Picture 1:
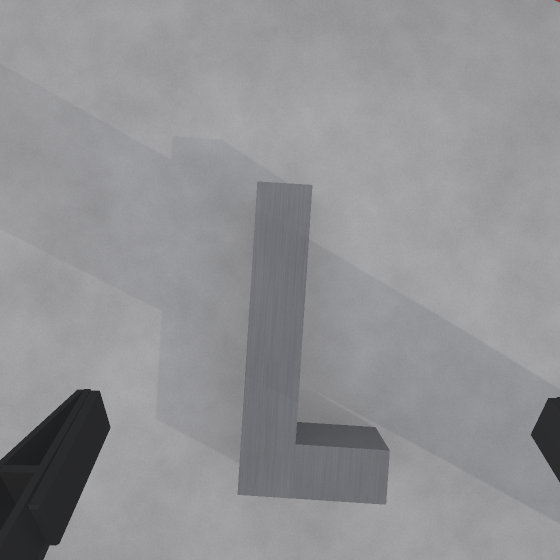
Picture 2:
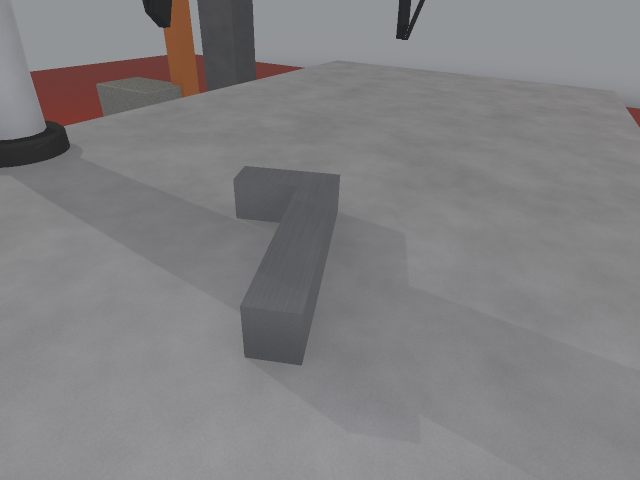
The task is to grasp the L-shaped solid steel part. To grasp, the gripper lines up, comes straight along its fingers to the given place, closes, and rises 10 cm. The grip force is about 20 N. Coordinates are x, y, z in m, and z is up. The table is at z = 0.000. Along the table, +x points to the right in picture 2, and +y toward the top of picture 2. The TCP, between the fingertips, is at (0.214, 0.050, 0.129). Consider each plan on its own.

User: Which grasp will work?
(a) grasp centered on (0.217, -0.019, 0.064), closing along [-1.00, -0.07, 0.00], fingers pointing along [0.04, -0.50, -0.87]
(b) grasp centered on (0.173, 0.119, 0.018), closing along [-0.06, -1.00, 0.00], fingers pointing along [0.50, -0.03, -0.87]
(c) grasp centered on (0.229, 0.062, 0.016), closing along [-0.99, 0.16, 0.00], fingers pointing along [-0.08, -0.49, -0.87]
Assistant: (c)

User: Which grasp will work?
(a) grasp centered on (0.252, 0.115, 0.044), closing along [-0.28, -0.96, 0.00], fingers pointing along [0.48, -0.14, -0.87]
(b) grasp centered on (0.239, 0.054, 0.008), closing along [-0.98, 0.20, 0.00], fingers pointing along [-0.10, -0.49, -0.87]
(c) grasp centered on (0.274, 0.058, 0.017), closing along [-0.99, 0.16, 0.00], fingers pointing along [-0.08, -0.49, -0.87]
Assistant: (b)

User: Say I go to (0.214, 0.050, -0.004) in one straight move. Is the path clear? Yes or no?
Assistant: No

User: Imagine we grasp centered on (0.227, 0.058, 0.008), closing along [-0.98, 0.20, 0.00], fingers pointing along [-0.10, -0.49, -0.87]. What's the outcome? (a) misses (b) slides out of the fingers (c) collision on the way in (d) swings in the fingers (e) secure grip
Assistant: e

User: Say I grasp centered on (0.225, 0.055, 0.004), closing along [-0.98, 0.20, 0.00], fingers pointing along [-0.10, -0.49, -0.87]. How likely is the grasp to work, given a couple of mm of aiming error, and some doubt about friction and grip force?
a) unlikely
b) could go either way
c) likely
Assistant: c
